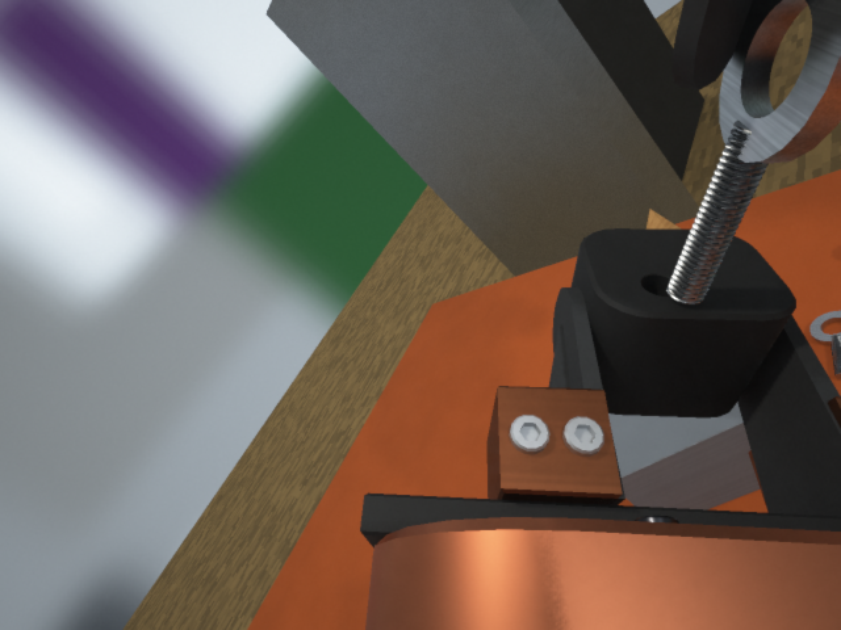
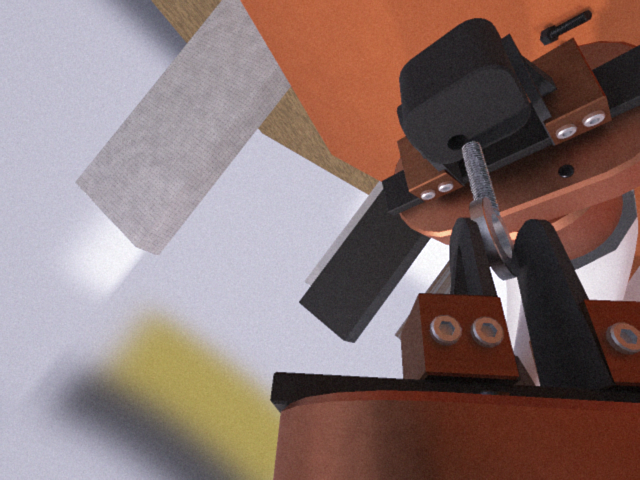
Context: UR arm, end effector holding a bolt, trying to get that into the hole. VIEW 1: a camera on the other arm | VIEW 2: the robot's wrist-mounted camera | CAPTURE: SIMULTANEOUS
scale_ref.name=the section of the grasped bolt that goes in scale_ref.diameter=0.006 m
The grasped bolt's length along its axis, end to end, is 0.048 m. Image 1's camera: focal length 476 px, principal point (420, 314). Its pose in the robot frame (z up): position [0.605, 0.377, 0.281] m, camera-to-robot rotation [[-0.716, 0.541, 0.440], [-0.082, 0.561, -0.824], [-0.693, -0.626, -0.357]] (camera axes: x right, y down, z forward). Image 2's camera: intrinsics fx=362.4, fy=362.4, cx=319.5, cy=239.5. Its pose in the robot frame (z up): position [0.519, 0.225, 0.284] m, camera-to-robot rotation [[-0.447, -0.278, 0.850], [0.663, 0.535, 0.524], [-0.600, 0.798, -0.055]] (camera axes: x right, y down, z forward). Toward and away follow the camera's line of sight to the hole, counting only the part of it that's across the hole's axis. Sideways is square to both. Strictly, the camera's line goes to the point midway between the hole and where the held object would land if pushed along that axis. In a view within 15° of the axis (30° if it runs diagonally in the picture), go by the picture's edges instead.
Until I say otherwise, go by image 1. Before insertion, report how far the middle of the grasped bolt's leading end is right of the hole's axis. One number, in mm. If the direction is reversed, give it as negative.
4.1
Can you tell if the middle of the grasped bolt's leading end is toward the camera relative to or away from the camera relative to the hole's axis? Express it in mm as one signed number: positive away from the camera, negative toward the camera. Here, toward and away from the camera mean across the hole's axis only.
-2.2
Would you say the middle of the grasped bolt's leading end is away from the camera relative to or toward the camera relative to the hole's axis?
toward
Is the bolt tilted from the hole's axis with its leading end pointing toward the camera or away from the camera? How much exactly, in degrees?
0°
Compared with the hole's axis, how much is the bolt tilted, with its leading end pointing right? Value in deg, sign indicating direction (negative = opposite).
-1
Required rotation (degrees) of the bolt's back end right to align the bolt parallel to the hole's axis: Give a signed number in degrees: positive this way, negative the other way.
-1
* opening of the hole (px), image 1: (660, 284)
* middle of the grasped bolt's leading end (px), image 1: (684, 294)
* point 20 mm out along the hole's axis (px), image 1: (700, 178)
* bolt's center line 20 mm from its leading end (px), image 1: (733, 184)
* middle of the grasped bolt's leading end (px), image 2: (471, 147)
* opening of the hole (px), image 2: (457, 142)
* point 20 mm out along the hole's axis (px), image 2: (467, 188)
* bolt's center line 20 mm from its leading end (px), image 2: (483, 193)
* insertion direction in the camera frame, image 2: [0.06, -0.83, 0.55]
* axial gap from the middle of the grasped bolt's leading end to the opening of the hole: 1.0 mm
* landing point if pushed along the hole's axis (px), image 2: (470, 145)
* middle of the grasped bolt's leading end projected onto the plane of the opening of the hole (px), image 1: (682, 298)
